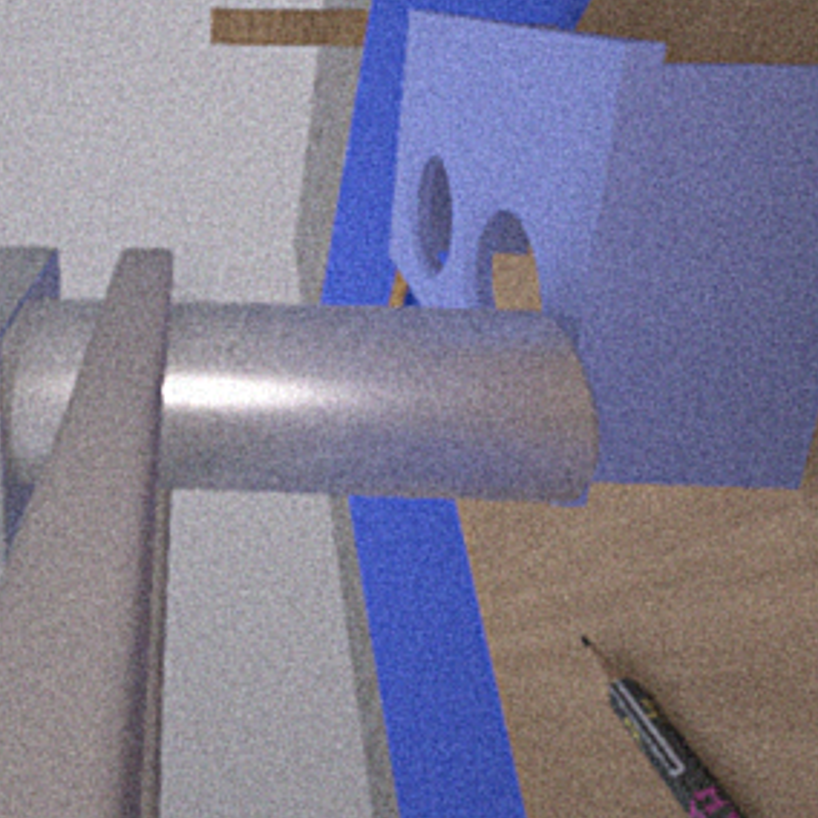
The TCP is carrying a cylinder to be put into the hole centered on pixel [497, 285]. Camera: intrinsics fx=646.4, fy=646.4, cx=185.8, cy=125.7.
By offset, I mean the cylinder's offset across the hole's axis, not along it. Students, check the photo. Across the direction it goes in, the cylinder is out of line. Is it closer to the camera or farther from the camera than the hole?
Closer

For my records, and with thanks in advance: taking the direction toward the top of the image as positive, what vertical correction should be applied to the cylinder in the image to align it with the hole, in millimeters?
+21.2 mm

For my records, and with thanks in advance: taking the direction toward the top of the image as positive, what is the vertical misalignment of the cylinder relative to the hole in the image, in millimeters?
-21.2 mm
